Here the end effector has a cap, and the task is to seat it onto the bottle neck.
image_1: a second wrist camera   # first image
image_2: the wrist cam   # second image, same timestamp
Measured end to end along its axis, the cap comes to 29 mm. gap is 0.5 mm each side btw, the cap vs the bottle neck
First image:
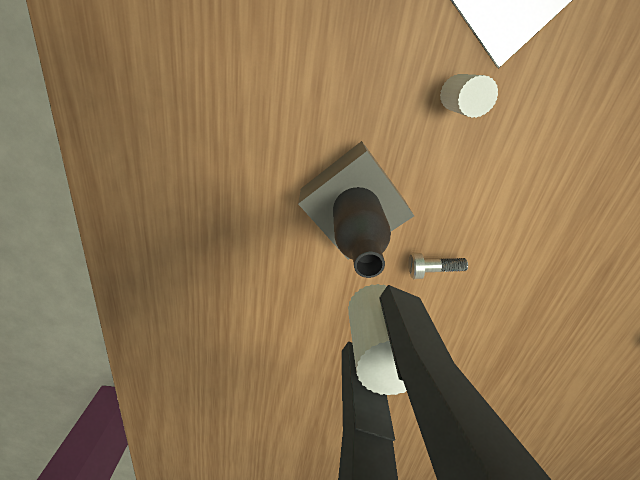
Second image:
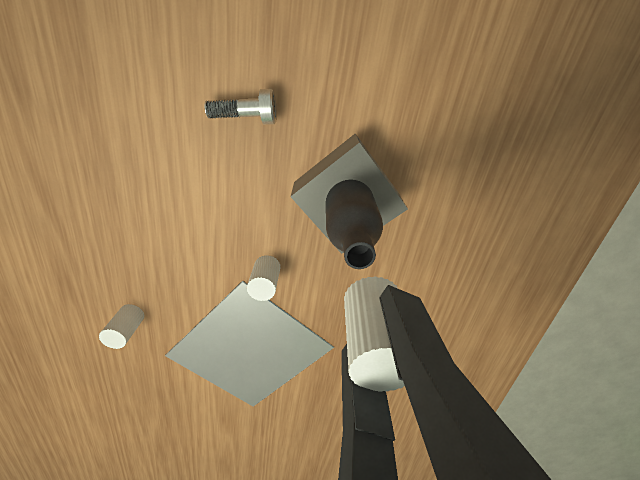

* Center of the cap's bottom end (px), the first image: (375, 307)
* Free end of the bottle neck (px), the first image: (369, 265)
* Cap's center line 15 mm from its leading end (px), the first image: (382, 335)
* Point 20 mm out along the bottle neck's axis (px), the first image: (376, 293)
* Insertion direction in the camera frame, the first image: [0.01, -0.47, 0.88]
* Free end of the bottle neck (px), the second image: (360, 256)
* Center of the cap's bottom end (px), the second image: (372, 298)
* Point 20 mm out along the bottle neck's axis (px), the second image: (365, 283)
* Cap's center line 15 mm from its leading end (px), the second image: (377, 331)
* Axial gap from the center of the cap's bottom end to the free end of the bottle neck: 28.5 mm
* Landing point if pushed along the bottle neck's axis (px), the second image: (363, 256)
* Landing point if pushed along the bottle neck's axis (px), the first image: (366, 265)

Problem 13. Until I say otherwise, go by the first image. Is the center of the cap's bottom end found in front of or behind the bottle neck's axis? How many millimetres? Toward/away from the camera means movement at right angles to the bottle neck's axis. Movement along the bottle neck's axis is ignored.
0.4 mm in front

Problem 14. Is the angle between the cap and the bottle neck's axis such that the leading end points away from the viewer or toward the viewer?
Away

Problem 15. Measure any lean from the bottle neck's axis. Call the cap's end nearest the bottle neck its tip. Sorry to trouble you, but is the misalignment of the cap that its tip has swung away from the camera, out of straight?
Yes

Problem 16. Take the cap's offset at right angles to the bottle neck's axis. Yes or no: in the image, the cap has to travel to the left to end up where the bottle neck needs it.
No

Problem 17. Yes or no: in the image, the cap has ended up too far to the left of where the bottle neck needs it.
Yes

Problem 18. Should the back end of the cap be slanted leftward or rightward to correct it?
It should be slanted leftward.

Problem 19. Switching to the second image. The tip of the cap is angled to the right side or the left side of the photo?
It is angled to the right side.
